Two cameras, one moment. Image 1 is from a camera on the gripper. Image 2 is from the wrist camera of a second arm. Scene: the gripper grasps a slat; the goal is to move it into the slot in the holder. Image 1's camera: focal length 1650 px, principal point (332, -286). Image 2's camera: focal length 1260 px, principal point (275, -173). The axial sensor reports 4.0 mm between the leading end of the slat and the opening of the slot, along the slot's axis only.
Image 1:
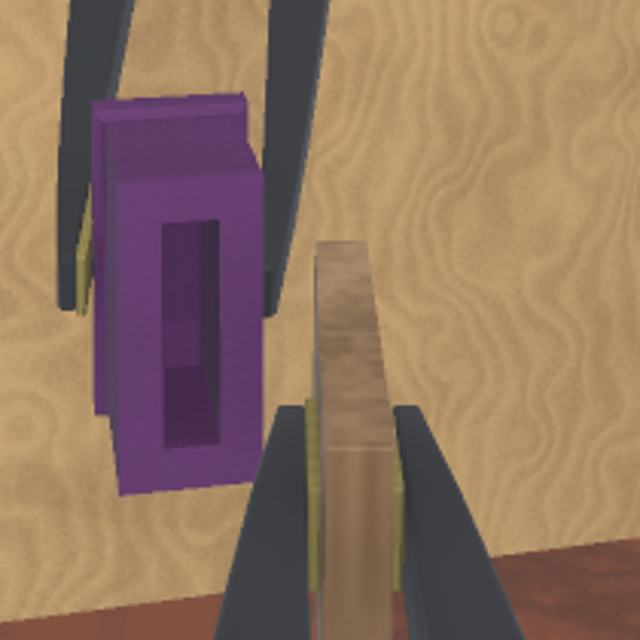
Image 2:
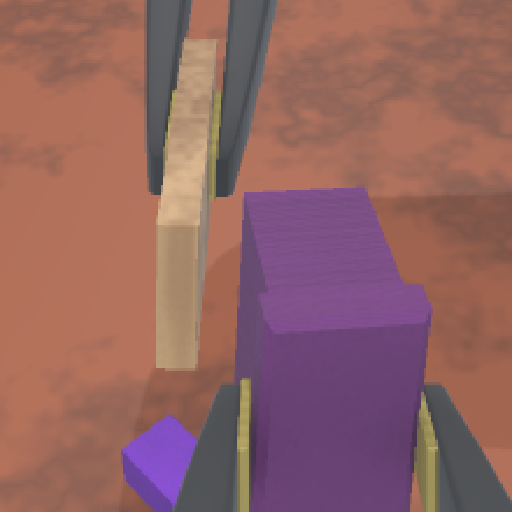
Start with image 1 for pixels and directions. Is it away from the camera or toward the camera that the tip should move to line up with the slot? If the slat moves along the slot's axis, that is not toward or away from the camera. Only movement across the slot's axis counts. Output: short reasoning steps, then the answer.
Image 1: tip at (338, 352), slot at (191, 334)
Image 2: tip at (177, 299), slot at (297, 301)
Let g be the gap along the axis, d the offset away from image 1's camera, and s the offset to the right in image 1
s ≈ 14.5 mm
In image 1 it looks 6.4 mm out along the axis: 0.42 g + 0.9 d - 0.08 s = 6.4
In image 2 it looks 4.7 mm out along the axis: 0.65 g - 0.63 d + 0.43 s = 4.7
Solving: g = 4.0 mm, d = 6.5 mm
Answer: toward
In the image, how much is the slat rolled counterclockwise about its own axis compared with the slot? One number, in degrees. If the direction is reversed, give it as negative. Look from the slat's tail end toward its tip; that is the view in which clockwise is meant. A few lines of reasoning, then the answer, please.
Across its tip, its midline runs from (313, 352) to (364, 352)
Matched to the slot, that would run from (313, 352) to (364, 351)
So it's rolled about 1° clockwise
Answer: -1
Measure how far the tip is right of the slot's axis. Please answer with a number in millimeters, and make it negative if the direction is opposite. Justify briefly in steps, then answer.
Tip at (338, 352), slot at (191, 334)
Gap along the axis ≈ 4.0 mm
Pushed straight in, it lands at (331, 336)
Its miss has a component of 132.2 px right
Scale that way ≈ 9.09 px/mm
Offset = 132.2 / 9.09 = 14.5 mm
Answer: 14.5
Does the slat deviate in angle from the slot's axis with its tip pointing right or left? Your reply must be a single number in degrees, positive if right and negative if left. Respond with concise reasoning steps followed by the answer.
Tip at (338, 352)
30 mm back along its center line: (349, 484)
If it were straight, that would be at (402, 495)
The difference has a component of 47.4 px left
At about 10.95 px/mm, that's 47.4 / 10.95 = 4.3 mm
Its tail end leans asin(4.3 / 30) = 8° that way, so its tip points right
Answer: 8
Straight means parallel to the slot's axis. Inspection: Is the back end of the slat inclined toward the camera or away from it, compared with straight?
The back end is inclined 5° toward the camera.
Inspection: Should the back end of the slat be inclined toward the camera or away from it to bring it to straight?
The back end should be inclined 5° away from the camera.
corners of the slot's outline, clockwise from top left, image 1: (161, 223), (219, 219), (220, 443), (162, 449)
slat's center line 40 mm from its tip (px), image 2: (195, 131)
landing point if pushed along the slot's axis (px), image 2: (179, 318)
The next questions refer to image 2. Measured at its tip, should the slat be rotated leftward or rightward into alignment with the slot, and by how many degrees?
Rightward, 10°
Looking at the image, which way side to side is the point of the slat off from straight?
Left
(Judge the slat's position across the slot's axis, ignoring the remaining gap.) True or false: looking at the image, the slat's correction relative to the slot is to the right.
True
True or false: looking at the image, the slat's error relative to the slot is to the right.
False
